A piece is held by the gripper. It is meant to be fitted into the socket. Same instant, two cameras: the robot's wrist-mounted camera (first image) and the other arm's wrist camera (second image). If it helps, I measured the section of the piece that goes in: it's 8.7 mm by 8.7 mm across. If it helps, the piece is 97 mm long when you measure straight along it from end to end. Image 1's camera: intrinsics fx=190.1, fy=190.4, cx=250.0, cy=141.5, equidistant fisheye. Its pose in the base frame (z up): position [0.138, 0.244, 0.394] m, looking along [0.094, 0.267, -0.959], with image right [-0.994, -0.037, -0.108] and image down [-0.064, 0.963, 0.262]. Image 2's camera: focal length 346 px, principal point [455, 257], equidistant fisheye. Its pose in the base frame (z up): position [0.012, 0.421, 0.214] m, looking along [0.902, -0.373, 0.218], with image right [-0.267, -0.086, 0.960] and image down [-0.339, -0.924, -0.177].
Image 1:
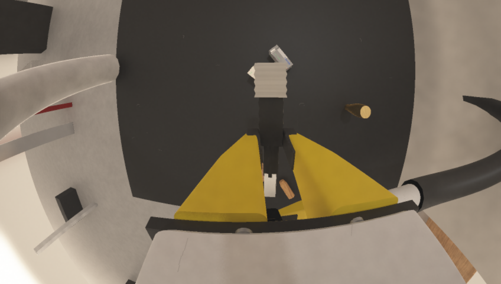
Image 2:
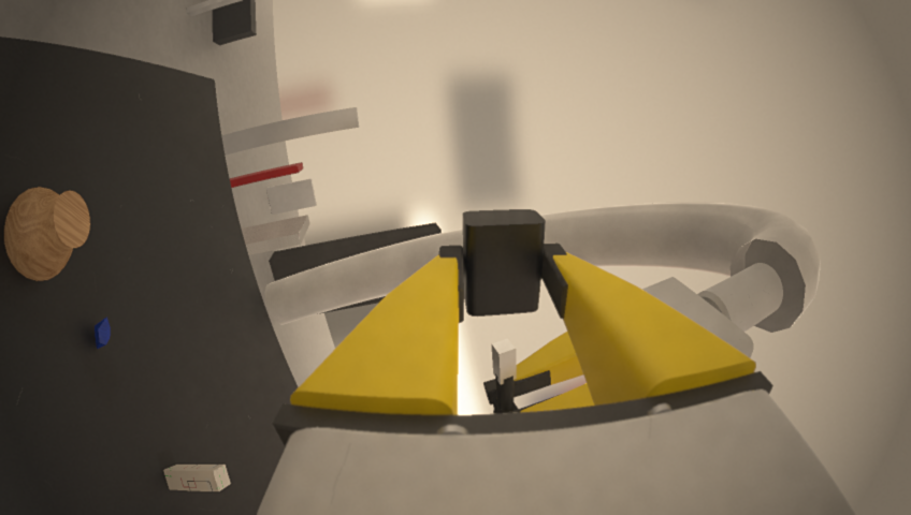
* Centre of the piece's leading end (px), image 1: [270, 194]
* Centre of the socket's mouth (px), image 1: [270, 221]
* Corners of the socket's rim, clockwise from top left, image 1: [264, 219], [274, 218], [277, 224], [266, 225]
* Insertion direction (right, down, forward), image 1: [0.00, 0.98, 0.22]
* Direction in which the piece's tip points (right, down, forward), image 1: [0.02, 0.95, 0.30]
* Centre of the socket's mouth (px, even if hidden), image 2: [514, 300]
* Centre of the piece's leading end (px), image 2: [503, 346]
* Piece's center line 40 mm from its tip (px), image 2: [505, 400]
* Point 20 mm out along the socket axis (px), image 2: [512, 337]
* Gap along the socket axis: 25.4 mm
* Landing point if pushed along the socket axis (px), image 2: [505, 299]
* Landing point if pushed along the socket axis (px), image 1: [268, 219]

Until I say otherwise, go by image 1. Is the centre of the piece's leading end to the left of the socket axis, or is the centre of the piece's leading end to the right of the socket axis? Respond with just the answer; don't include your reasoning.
Left

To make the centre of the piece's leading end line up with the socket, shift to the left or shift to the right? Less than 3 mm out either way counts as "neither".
neither

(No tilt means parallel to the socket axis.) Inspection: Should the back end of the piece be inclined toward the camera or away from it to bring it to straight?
The back end should be inclined 5° away from the camera.

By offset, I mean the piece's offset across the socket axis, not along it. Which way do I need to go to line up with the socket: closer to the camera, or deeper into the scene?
Closer to the camera.

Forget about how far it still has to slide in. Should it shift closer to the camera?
Yes

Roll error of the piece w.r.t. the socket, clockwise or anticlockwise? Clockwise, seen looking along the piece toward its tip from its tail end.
Clockwise

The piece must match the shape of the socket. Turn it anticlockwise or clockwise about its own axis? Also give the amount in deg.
Anticlockwise, 16°

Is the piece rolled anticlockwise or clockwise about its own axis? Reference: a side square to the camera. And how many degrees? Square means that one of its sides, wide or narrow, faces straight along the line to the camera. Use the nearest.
Unclear from this view: somewhere between 14° clockwise and 25° anticlockwise. A closer look or another angle would help.
